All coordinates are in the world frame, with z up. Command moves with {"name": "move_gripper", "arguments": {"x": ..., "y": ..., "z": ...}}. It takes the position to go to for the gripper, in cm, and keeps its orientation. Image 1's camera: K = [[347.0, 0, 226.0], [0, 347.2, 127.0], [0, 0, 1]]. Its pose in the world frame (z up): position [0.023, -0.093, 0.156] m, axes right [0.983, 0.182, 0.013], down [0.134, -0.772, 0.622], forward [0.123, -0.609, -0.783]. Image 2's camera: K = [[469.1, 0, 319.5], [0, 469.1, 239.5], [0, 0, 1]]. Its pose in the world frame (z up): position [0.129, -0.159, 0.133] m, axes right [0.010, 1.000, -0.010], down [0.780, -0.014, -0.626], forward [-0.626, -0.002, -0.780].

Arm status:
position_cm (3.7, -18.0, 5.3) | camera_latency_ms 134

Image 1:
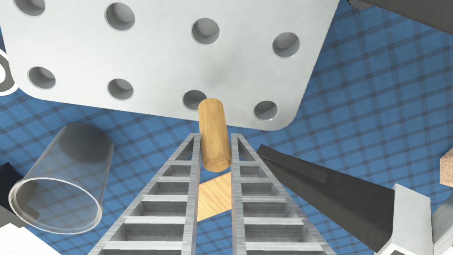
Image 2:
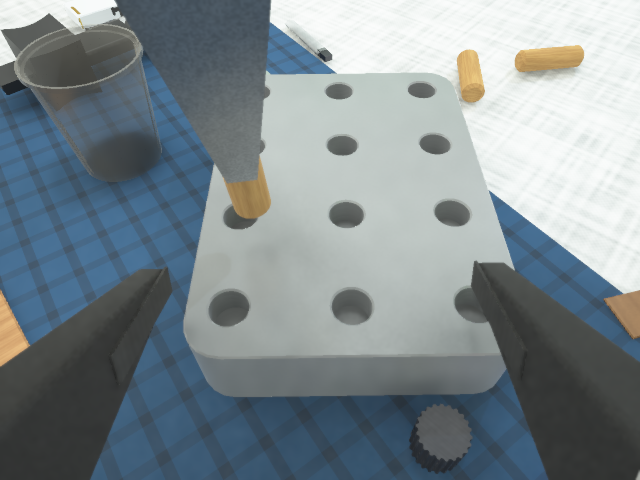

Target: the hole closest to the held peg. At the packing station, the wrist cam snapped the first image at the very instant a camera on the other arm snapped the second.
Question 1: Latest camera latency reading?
134 ms
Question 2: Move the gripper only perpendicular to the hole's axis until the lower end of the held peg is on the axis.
{"name": "move_gripper", "arguments": {"x": 3.0, "y": -18.6, "z": 5.3}}
